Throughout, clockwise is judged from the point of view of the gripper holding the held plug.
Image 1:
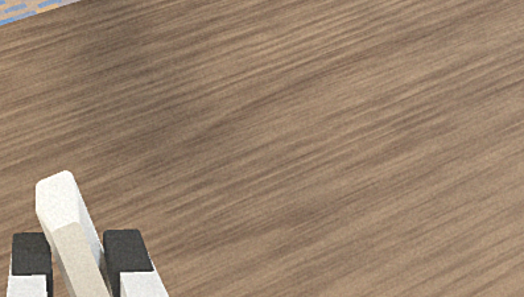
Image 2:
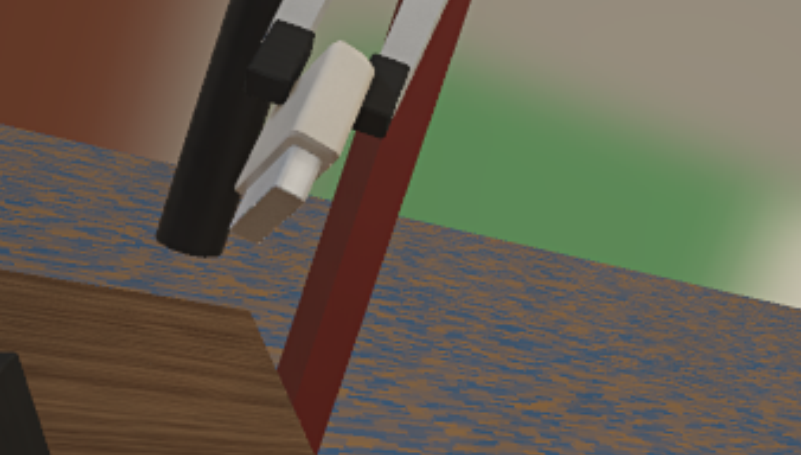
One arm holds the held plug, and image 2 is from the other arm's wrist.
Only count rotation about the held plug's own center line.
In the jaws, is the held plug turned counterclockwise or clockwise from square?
counterclockwise
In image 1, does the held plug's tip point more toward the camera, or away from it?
away
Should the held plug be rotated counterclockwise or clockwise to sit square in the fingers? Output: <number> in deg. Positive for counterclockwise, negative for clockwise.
-21
